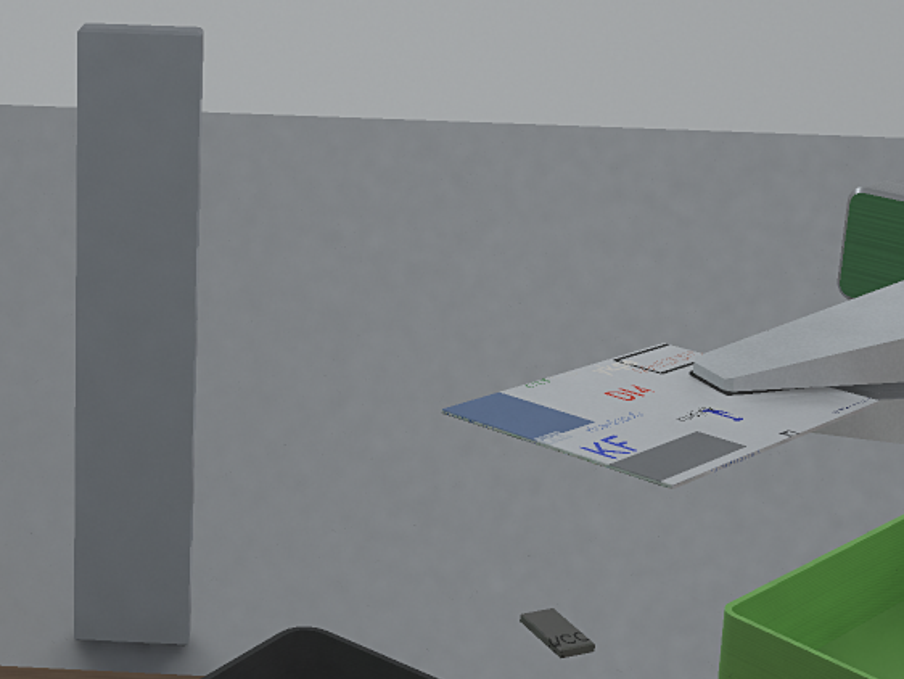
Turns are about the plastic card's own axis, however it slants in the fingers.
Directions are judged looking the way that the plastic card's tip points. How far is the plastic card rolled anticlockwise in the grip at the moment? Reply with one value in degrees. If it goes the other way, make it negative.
-1.6
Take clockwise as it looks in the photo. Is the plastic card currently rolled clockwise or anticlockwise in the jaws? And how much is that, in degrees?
1.6° anticlockwise
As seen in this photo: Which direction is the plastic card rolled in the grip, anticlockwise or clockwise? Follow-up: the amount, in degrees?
1.6° anticlockwise
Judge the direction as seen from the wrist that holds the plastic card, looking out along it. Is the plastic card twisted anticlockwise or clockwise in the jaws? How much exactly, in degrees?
1.6° clockwise
